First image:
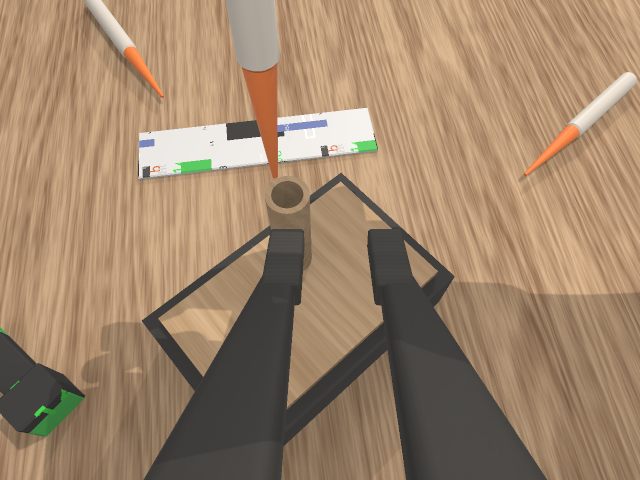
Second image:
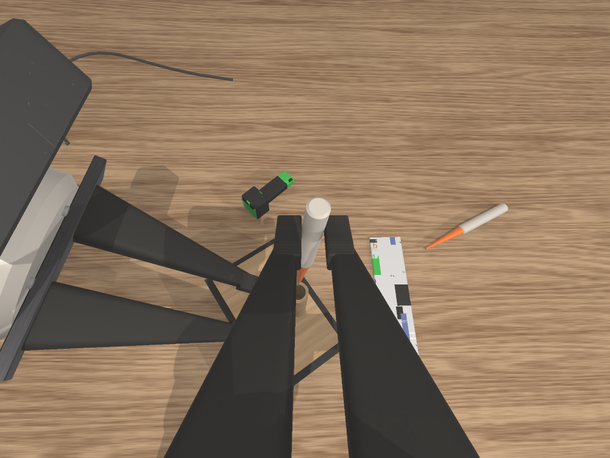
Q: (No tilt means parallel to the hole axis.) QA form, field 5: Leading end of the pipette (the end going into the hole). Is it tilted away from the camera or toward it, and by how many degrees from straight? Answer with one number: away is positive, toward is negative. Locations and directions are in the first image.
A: -3°
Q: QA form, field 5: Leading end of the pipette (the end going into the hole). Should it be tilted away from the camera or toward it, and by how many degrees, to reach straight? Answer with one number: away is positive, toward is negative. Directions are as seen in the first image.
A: 3°
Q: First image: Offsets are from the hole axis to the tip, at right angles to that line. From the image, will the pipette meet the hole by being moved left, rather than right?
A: No
